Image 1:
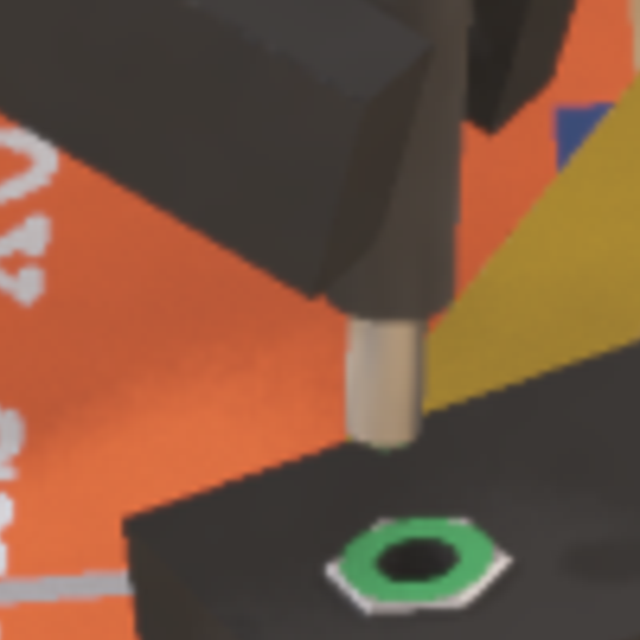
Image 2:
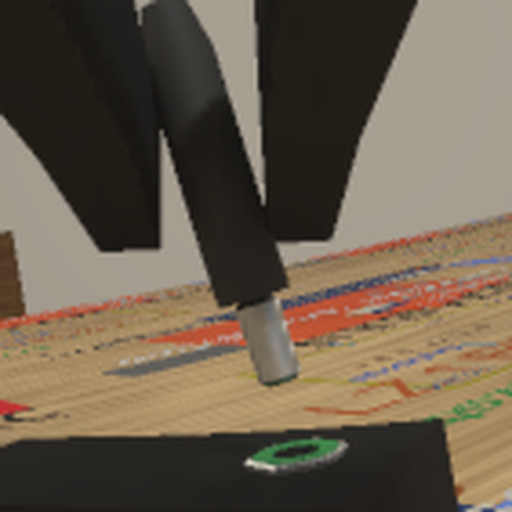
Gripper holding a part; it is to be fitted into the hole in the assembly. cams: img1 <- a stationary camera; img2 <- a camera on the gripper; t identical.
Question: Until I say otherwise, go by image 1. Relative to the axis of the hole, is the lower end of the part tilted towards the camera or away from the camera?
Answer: towards
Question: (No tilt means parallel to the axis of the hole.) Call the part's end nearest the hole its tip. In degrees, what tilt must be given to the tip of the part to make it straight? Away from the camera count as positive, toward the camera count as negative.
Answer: +4.3°
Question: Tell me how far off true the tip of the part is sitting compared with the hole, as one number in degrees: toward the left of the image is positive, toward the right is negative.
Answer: 7.5°
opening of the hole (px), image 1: x=417, y=560
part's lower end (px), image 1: x=383, y=437
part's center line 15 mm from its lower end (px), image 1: x=391, y=242
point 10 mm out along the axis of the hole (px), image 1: x=405, y=439
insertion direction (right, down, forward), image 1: [0.06, 0.89, 0.46]
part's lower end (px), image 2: x=282, y=382
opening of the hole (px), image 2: x=296, y=451
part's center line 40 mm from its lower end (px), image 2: x=184, y=75
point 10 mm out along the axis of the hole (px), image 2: x=282, y=375
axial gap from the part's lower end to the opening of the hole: 9.5 mm
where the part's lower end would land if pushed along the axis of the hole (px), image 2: x=295, y=455
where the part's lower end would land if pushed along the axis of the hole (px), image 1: x=394, y=552
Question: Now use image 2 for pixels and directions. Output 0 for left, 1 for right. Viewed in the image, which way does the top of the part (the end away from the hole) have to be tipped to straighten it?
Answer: 1
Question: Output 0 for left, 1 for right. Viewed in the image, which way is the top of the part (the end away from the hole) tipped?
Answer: 0
